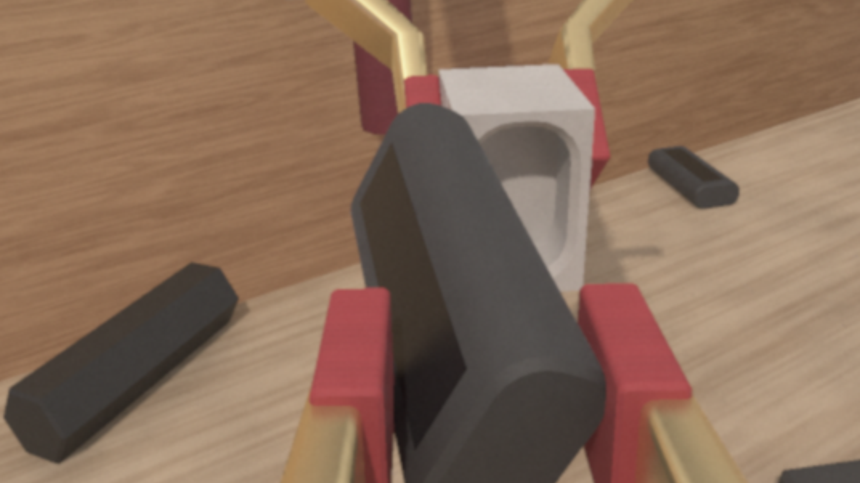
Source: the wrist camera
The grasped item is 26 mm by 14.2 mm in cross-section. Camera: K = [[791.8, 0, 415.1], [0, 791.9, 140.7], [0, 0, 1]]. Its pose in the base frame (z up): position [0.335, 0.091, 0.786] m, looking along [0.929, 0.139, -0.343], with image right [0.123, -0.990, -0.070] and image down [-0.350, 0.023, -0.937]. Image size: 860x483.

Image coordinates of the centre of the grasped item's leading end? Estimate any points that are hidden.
x=409, y=171
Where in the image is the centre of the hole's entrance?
x=521, y=207
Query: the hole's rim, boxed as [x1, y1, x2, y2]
[472, 129, 572, 279]
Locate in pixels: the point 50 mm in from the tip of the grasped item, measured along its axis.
x=486, y=389
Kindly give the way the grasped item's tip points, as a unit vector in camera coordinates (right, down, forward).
[-0.18, -0.45, 0.87]
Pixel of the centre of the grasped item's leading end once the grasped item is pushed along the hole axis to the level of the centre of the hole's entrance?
x=409, y=168
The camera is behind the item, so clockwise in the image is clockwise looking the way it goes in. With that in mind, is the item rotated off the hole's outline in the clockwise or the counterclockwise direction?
It's rotated off in the clockwise direction.
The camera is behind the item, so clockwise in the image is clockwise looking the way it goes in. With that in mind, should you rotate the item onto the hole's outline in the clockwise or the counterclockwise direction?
Rotate it in the counterclockwise direction.
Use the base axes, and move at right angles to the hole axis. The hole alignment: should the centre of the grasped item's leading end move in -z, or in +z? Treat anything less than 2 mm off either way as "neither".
-z
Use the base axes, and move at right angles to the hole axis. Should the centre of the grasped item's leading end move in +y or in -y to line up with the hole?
-y
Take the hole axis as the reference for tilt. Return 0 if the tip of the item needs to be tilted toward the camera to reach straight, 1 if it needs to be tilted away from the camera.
1
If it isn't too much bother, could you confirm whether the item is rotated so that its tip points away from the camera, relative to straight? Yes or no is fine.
No
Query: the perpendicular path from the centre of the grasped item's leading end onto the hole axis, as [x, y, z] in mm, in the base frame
[4.1, -18.5, -9.4]
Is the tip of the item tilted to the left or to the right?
The tip is tilted to the left.
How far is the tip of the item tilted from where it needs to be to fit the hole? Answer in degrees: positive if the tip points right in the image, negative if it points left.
-4°
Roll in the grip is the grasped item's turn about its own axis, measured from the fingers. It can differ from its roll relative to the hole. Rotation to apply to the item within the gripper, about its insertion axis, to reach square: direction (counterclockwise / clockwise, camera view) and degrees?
counterclockwise, 28°
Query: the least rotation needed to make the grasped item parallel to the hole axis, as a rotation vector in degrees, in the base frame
[-1, 5, -6]
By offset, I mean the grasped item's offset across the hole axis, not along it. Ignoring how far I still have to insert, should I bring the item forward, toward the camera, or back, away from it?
I should bring it back.
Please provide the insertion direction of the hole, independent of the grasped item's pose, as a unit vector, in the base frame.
[0.98, 0.19, 0.04]
